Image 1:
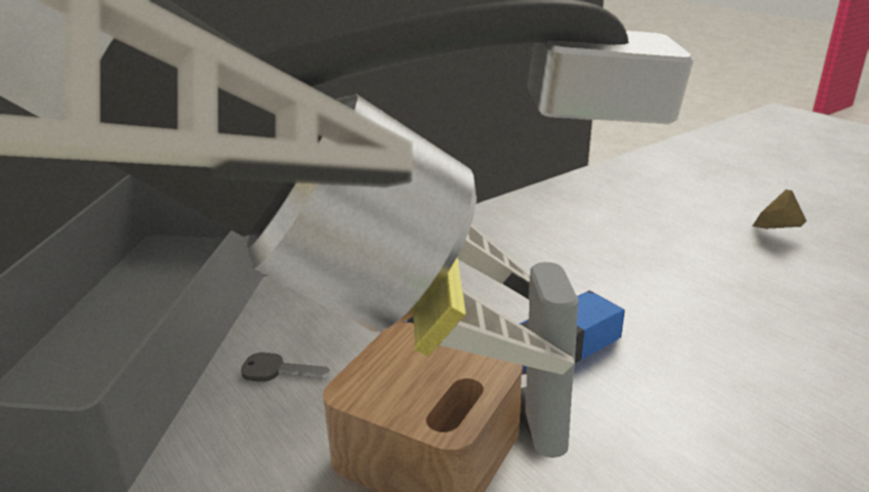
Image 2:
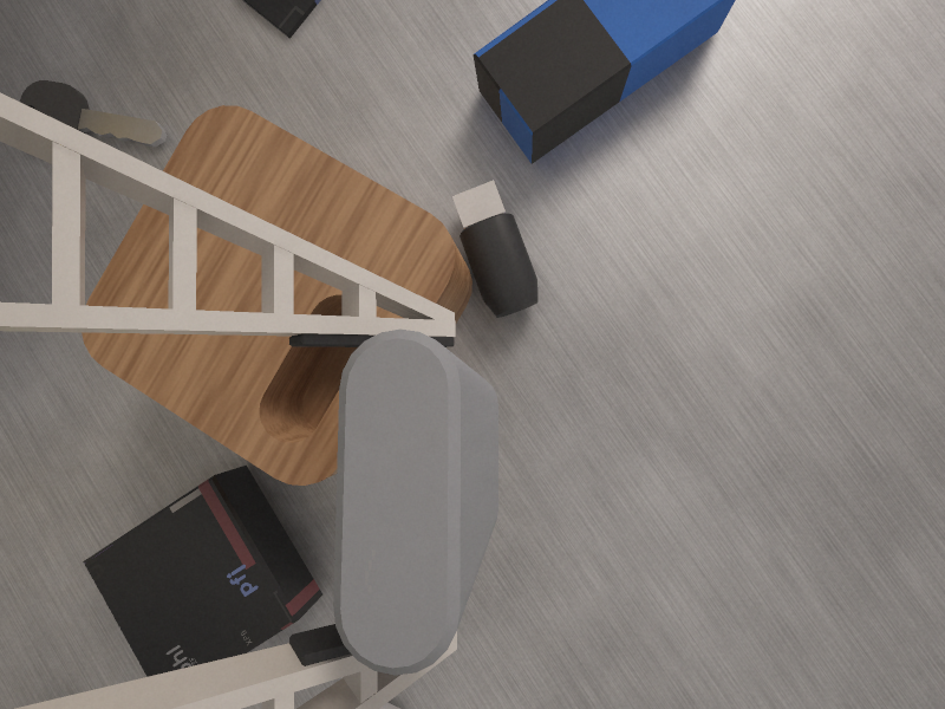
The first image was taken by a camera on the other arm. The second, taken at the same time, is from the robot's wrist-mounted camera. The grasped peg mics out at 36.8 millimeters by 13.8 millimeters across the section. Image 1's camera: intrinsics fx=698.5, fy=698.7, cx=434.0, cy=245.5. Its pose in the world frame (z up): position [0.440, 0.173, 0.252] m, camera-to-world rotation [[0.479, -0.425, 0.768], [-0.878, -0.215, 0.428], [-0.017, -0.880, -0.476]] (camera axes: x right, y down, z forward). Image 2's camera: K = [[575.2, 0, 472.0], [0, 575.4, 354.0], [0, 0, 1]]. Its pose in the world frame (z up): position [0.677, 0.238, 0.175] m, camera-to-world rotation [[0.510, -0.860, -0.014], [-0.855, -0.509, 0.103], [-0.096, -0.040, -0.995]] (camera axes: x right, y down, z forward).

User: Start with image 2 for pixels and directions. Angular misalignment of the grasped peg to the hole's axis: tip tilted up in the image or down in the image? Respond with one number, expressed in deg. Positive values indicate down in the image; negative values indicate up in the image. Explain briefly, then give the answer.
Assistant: Tip at [468, 455]
50 mm back along its center line: [429, 478]
If it were straight, that would be at [432, 503]
The difference has a component of 24.6 px up in the image
At about 7.13 px/mm, that's 24.6 / 7.13 = 3.5 mm
Its back end leans asin(3.5 / 50) = 4° that way, so its tip points down in the image
So: 4
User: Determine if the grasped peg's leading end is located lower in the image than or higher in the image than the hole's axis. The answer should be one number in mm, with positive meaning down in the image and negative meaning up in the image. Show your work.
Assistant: Tip at [468, 455], hole at [314, 368]
Gap along the axis ≈ 1.3 mm
Pushed straight in, it lands at [469, 454]
Its miss has a component of 85.2 px down in the image
Scale that way ≈ 4.29 px/mm
Offset = 85.2 / 4.29 = 19.9 mm
So: 19.9
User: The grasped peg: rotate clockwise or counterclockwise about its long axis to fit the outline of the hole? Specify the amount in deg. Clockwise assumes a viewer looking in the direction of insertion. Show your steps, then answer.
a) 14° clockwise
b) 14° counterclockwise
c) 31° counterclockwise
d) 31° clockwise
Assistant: Across its tip, its midline runs from [468, 532] to [468, 381]
Matched to the hole, that would run from [429, 520] to [506, 391]
So it's rolled about 31° counterclockwise
So: d
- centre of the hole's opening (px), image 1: [455, 404]
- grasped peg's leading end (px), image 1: [546, 429]
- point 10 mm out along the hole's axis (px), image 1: [455, 386]
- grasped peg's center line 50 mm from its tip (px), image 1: [550, 327]
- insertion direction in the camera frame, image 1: [0.02, 0.88, 0.48]
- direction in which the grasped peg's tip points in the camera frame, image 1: [0.03, 0.91, 0.41]
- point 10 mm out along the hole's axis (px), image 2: [298, 368]
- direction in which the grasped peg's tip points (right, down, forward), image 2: [0.10, 0.11, 0.99]
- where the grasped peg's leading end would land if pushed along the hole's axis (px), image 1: [545, 432]
